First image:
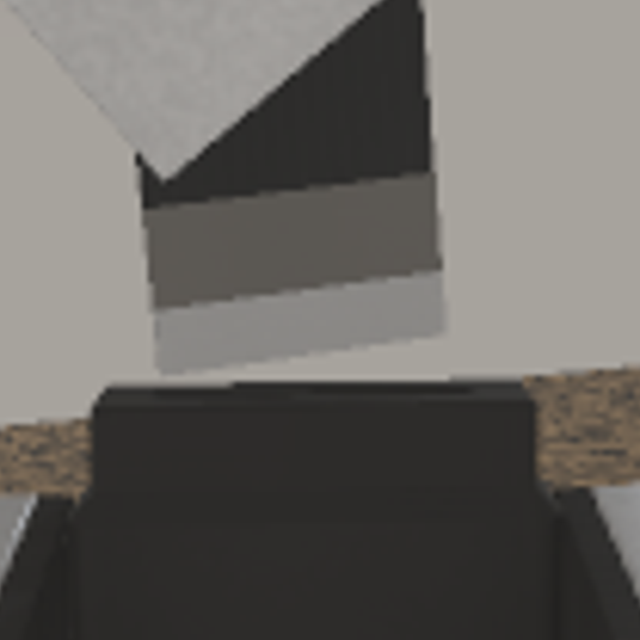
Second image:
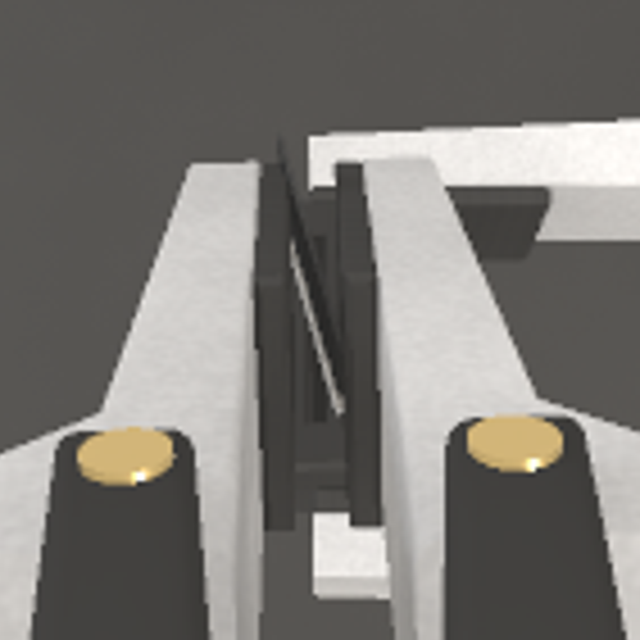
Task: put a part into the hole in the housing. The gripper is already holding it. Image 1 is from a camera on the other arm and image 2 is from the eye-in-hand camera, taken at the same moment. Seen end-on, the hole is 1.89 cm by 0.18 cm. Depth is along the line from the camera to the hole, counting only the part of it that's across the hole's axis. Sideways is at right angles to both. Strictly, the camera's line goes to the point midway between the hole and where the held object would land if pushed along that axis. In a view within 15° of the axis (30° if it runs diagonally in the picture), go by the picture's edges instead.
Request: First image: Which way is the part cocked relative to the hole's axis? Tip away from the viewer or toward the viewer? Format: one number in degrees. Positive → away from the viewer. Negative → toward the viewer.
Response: 6
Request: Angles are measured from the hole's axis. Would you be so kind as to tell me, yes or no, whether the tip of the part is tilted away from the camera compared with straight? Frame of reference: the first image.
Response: Yes
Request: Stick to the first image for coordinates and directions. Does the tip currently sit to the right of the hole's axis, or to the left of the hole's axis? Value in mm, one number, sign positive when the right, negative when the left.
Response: 0
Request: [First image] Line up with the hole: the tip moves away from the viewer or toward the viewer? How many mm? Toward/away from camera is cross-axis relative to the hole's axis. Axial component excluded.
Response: 0 mm
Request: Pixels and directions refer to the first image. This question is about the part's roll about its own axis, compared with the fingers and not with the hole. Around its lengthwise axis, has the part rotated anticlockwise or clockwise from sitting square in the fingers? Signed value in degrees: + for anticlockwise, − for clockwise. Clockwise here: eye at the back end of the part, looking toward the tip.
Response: 14
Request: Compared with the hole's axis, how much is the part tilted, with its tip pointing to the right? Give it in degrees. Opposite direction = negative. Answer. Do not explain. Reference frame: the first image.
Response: 4
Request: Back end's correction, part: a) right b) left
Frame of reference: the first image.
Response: a
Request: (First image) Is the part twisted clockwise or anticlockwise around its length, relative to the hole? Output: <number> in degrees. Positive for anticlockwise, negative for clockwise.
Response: 15
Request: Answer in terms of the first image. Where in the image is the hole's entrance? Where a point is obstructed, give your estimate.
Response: [313, 392]
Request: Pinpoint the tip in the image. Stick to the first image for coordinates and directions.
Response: [305, 354]
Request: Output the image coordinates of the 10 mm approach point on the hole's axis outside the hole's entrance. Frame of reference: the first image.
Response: [311, 226]
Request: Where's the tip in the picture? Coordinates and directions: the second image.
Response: [314, 324]
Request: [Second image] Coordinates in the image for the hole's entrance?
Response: [316, 325]
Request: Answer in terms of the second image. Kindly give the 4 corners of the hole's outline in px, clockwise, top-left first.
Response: [306, 234], [324, 234], [326, 421], [308, 422]
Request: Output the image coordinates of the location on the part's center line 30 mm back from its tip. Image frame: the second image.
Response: [310, 248]
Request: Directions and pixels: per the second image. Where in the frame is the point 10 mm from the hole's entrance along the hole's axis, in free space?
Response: [304, 297]
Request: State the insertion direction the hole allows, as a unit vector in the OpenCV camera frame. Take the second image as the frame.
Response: [0.10, 0.39, 0.92]
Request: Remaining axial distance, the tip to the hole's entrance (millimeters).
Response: 2 mm
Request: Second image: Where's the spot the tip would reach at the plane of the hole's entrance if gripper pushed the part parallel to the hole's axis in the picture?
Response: [316, 330]
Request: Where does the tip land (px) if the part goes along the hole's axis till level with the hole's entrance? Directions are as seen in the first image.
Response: [306, 392]
